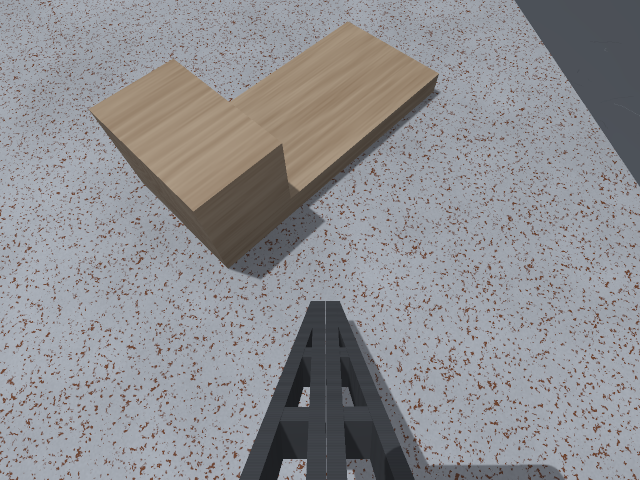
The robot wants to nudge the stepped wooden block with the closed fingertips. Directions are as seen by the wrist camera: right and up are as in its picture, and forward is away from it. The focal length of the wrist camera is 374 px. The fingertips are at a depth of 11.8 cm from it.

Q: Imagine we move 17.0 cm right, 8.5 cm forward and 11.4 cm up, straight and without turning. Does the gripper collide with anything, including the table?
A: Yes

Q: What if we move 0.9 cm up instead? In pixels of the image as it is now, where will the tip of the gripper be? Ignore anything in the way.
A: [325, 283]
